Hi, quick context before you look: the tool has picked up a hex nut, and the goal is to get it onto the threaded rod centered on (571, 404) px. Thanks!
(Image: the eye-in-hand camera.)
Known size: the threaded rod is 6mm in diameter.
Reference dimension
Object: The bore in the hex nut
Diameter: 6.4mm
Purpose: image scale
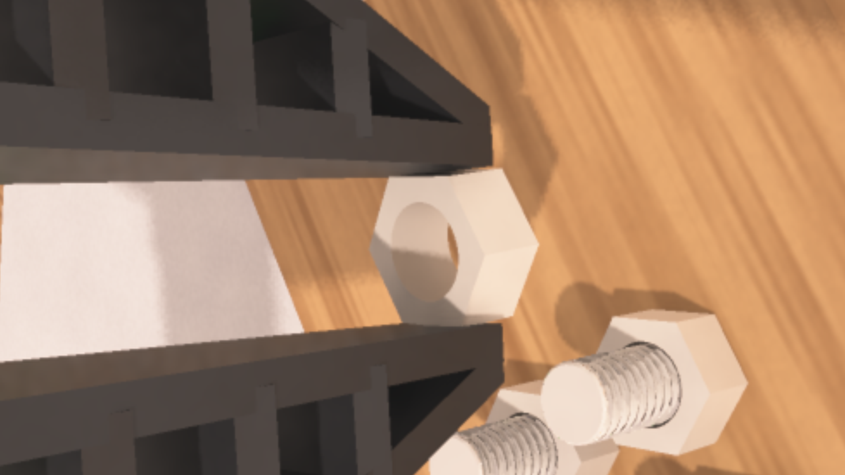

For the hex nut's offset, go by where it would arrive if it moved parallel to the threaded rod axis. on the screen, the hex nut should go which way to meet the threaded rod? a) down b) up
a
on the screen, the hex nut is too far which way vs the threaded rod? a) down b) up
b
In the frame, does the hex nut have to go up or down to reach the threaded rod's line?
It has to go down in the frame.
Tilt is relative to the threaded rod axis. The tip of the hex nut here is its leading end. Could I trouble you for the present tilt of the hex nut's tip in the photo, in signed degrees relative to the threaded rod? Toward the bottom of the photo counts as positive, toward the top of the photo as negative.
-3°
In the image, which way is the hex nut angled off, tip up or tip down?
Tip up
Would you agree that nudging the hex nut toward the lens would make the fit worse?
No
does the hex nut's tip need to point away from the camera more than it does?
yes
